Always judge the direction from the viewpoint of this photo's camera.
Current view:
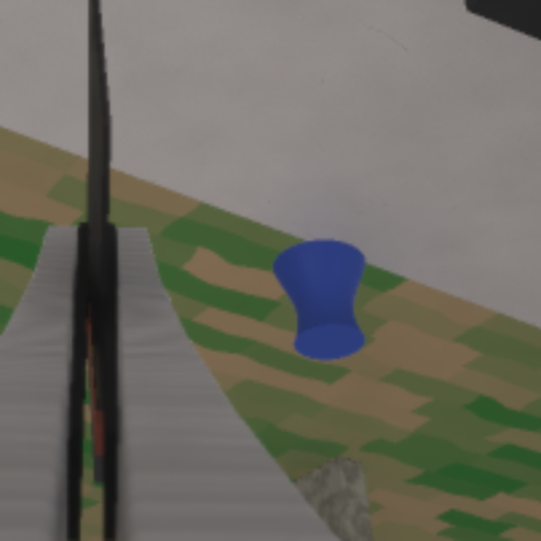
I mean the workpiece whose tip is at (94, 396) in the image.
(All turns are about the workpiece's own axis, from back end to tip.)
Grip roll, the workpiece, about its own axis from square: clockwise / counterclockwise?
counterclockwise
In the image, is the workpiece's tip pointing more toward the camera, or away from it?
away
